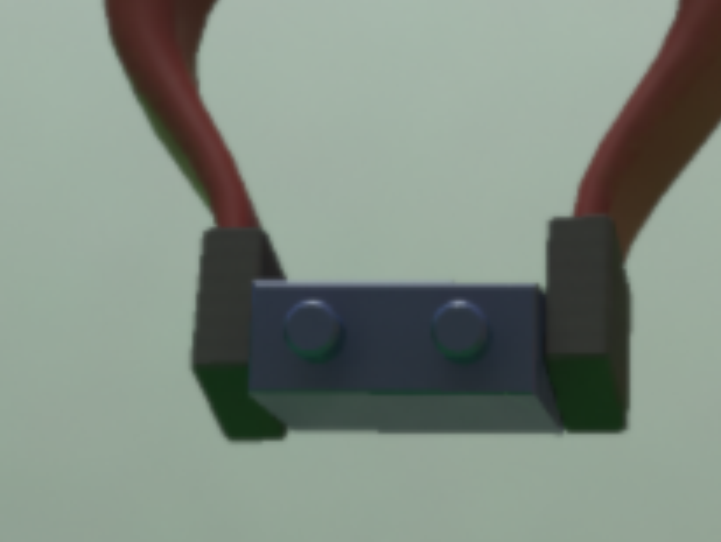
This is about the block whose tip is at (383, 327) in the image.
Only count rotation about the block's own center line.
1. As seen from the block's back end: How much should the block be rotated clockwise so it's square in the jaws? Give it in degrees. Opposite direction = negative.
2

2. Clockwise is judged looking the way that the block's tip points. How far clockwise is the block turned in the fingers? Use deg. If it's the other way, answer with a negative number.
-2

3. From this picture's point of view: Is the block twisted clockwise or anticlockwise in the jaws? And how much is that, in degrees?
2 deg clockwise

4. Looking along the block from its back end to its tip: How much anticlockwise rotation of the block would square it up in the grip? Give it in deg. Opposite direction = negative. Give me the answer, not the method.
-2
